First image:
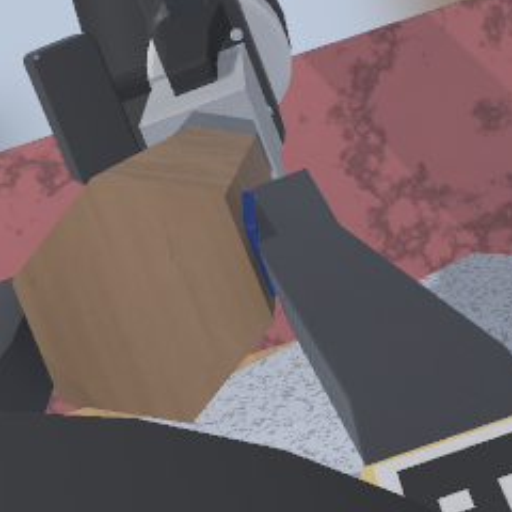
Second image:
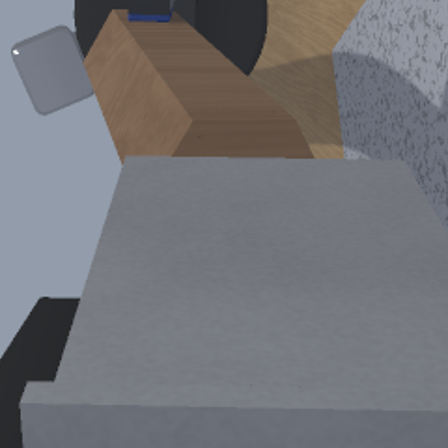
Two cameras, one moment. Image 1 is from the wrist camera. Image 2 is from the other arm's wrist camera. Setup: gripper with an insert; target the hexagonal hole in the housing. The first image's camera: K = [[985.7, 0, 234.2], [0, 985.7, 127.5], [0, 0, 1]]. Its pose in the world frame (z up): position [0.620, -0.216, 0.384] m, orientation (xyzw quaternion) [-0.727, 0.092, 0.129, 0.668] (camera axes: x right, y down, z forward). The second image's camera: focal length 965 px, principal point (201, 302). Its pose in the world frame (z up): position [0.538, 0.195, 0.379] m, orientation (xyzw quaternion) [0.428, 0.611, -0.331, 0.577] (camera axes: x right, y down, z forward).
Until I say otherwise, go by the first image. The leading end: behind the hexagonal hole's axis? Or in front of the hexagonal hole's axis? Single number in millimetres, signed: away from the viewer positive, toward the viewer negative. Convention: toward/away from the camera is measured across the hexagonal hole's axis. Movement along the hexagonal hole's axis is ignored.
-2.4
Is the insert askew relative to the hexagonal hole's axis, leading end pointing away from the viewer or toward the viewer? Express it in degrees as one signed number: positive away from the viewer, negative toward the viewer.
11
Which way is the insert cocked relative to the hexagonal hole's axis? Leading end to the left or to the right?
right
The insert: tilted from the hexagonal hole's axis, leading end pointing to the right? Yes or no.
yes
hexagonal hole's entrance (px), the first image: (215, 165)
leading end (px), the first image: (214, 187)
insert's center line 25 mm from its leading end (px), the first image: (207, 198)
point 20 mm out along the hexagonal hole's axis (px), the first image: (214, 185)
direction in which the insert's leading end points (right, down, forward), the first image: [0.05, -0.05, 1.00]
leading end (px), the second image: (240, 207)
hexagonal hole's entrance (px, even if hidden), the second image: (259, 268)
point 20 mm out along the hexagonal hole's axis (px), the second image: (255, 220)
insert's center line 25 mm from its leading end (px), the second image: (212, 165)
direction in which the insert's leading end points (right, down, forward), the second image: [0.18, 0.41, -0.89]
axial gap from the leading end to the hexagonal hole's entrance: 28.9 mm
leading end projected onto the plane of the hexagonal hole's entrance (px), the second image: (243, 274)
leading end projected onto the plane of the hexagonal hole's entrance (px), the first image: (215, 157)
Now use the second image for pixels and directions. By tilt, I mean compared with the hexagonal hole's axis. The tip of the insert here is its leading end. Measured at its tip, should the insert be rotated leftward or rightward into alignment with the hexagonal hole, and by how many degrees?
Leftward, 11°
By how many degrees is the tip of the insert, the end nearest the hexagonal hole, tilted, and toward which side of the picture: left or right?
11° to the right
